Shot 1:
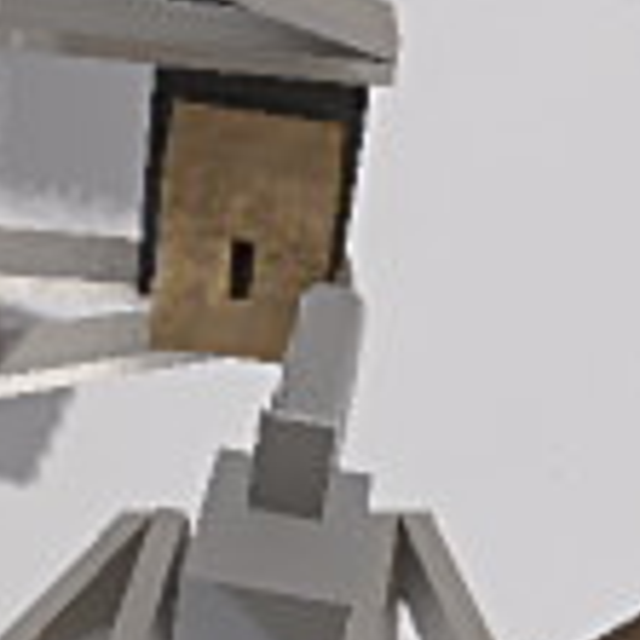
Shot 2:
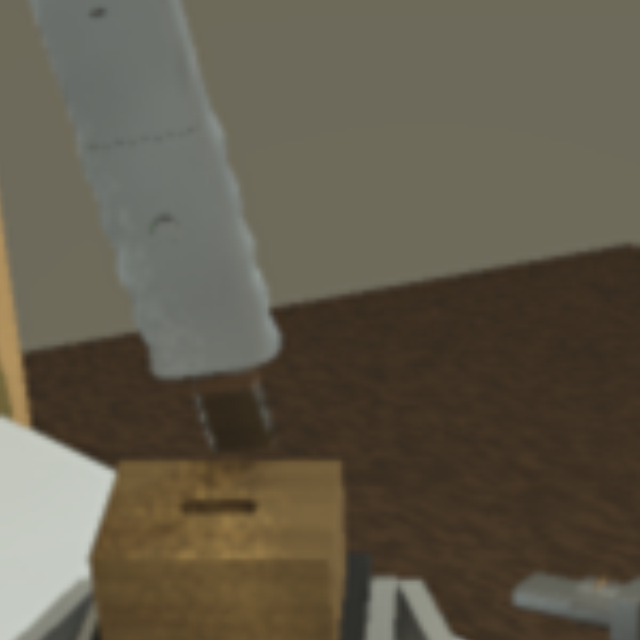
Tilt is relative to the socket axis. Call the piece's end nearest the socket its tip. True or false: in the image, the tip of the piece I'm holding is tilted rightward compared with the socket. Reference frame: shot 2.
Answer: True
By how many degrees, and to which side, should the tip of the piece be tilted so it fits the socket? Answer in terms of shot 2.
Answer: 10° to the left
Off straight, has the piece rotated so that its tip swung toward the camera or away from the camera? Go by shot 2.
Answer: Away from the camera
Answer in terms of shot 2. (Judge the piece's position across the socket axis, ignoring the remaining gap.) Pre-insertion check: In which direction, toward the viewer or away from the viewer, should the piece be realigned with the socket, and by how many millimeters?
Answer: Toward the viewer, 6.1 mm
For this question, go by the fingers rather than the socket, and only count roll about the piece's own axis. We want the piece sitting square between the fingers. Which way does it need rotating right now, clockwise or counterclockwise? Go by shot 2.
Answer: It needs rotating counterclockwise, by 11°.
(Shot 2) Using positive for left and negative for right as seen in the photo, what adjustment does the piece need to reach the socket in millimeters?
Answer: +1.9 mm
